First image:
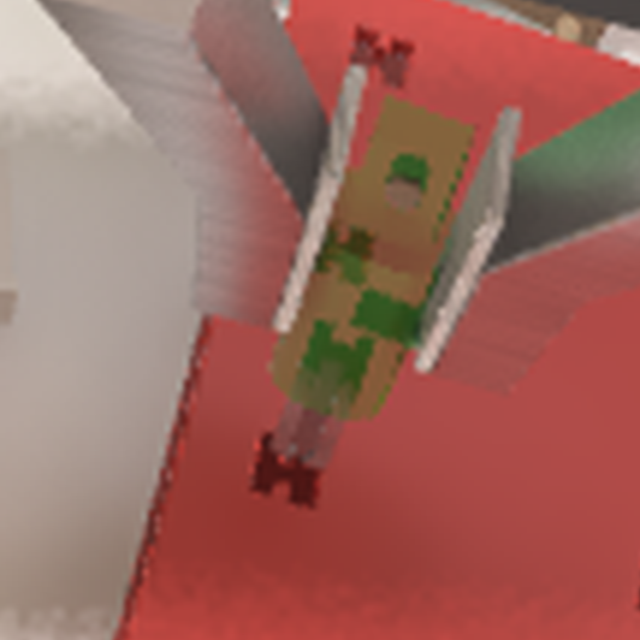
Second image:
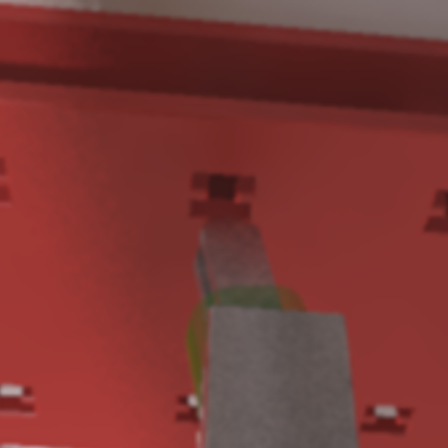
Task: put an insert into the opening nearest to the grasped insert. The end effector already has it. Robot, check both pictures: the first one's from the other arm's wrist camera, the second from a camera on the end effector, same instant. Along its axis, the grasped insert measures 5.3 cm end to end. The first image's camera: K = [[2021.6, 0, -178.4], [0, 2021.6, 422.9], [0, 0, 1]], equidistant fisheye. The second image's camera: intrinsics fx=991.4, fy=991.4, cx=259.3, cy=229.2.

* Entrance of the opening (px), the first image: [288, 468]
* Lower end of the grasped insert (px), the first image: [299, 451]
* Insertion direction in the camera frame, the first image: [-0.03, 0.41, 0.91]
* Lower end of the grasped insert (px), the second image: [220, 227]
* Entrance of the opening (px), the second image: [222, 197]
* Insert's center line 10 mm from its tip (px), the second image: [235, 286]
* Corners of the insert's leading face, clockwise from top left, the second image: [209, 216], [237, 216], [231, 237], [204, 236]
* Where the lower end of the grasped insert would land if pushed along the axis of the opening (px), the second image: [222, 197]
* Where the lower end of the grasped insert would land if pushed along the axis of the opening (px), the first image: [288, 468]
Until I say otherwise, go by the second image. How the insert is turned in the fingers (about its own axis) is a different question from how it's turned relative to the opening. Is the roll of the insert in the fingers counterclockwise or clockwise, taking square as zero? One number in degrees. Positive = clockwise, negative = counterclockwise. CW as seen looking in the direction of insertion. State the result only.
6
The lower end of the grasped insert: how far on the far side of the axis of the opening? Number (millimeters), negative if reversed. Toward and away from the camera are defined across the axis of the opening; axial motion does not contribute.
0
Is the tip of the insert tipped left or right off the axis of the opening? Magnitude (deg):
11° left
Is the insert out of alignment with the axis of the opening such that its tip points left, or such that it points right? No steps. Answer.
Left
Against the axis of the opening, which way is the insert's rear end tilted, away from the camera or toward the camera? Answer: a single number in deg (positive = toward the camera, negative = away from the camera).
2
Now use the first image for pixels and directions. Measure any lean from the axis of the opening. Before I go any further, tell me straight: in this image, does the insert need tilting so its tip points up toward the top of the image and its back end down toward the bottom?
Yes
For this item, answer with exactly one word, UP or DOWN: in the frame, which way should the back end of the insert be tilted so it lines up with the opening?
DOWN
